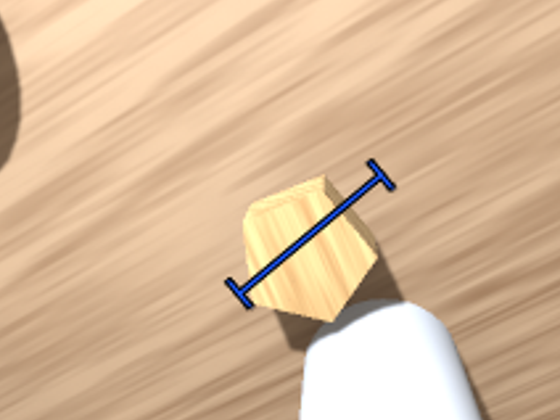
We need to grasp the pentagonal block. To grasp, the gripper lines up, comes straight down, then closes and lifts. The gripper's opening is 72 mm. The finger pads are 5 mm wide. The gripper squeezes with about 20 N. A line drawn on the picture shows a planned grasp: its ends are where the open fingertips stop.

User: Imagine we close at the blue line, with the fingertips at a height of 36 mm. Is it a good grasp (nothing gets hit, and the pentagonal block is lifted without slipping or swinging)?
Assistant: No.
